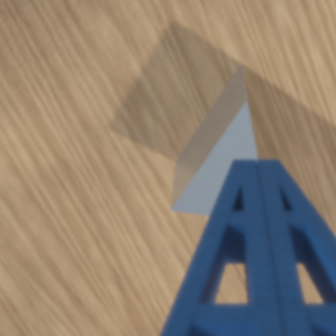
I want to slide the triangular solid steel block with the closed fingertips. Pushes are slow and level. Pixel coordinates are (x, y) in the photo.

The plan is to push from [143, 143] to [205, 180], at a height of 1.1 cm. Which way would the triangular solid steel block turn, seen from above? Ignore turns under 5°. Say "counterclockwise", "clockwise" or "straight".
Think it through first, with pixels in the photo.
In the photo, it goes mostly right.
The center of mass is at [227, 156]. Projected to the push's height, it's at [226, 147].
The push's line passes below the center of mass.
Pushing right, below the center of mass, turns it counterclockwise.
Answer: counterclockwise
